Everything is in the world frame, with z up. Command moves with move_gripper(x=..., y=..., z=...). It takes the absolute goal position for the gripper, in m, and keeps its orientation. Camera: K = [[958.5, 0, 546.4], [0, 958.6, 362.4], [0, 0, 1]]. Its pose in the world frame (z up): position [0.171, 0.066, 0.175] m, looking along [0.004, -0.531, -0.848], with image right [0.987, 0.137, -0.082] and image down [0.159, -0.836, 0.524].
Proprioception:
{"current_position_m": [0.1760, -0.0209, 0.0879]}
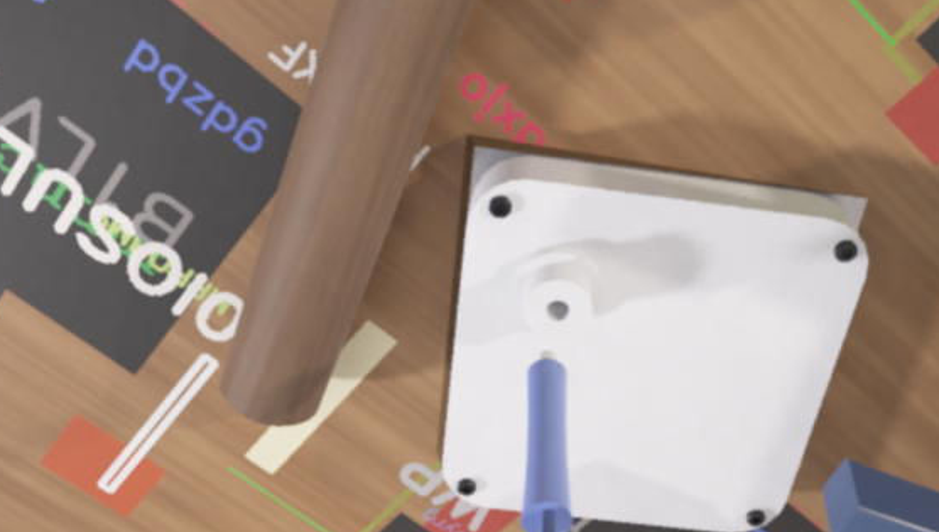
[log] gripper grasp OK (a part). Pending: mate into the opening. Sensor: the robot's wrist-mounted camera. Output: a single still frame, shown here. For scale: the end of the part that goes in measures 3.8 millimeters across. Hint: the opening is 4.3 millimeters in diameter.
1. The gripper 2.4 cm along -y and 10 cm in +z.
move_gripper(x=0.1760, y=-0.0449, z=0.1879)
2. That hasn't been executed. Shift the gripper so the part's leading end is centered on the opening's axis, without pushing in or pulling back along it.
move_gripper(x=0.1775, y=-0.0180, z=0.0878)
